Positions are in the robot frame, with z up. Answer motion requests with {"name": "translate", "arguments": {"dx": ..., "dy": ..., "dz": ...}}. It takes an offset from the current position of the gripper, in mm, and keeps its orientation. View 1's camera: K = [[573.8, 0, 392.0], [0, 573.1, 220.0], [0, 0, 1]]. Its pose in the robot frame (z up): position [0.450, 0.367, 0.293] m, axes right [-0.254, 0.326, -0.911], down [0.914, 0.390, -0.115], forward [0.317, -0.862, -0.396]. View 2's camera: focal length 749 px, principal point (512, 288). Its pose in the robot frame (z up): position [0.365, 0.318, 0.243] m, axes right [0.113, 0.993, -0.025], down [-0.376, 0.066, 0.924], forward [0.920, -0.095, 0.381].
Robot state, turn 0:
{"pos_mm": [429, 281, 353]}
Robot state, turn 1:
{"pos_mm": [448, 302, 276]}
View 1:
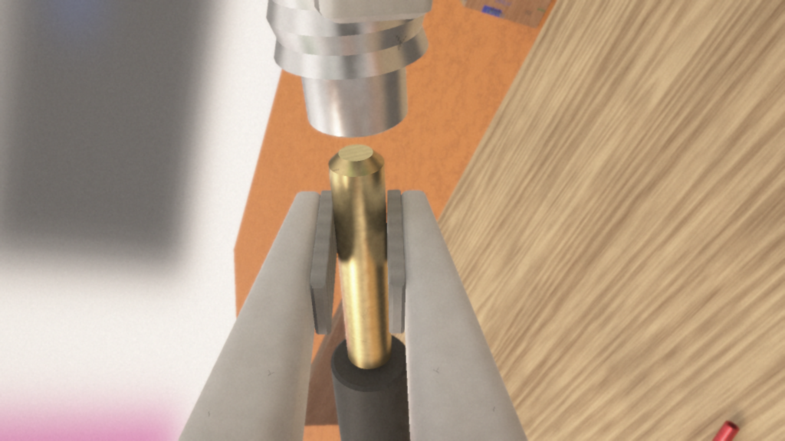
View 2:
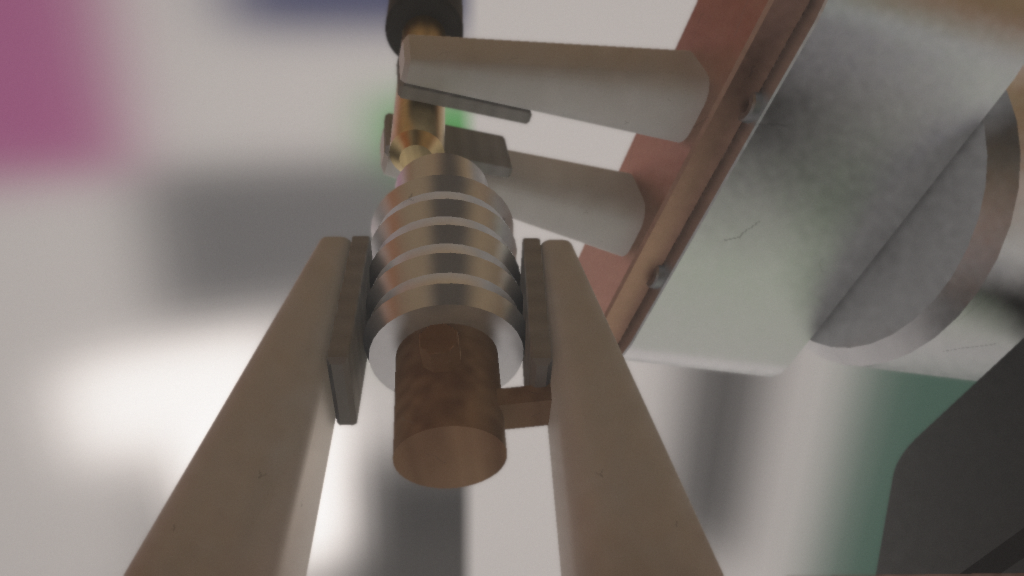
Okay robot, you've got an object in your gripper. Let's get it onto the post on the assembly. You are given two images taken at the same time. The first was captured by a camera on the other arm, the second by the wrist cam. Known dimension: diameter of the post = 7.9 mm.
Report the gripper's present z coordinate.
276 mm
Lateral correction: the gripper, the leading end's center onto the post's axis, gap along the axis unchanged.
{"name": "translate", "arguments": {"dx": -1, "dy": -4, "dz": 0}}
